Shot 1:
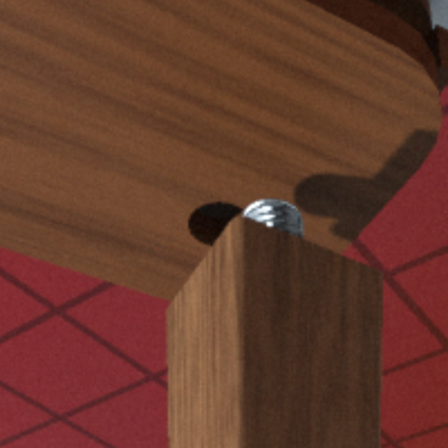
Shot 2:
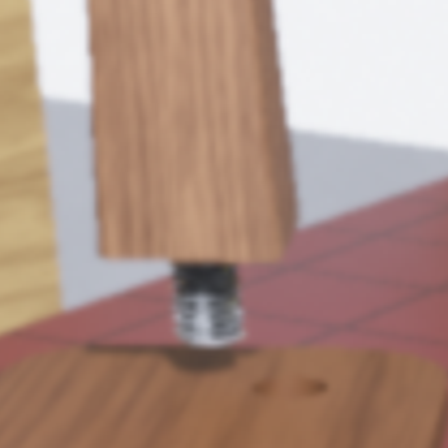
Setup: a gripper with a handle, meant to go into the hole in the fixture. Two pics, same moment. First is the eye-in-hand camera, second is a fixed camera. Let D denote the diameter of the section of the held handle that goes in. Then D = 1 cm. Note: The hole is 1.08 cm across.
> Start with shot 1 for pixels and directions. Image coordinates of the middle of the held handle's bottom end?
(272, 219)
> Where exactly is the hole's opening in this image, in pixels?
(219, 225)
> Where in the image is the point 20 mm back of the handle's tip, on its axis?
(272, 323)
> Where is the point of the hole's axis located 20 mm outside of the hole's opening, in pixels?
(220, 324)
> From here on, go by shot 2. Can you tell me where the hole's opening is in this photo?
(290, 387)
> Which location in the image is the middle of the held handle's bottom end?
(210, 336)
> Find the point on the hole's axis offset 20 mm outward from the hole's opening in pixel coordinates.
(281, 251)
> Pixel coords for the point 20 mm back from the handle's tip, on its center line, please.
(198, 199)
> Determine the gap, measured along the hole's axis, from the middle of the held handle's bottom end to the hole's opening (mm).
6.4
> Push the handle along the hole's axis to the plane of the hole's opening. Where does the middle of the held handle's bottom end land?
(213, 379)
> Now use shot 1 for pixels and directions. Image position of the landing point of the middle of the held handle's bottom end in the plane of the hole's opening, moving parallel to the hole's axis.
(271, 187)
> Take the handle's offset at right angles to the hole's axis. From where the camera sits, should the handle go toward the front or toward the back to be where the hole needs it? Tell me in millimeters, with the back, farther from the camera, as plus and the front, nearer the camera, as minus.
+8.4 mm
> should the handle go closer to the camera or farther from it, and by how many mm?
farther from the camera, 8.4 mm
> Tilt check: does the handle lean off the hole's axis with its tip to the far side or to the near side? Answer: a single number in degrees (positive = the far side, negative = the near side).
1.1
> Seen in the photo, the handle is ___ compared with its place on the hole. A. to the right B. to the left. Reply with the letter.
A
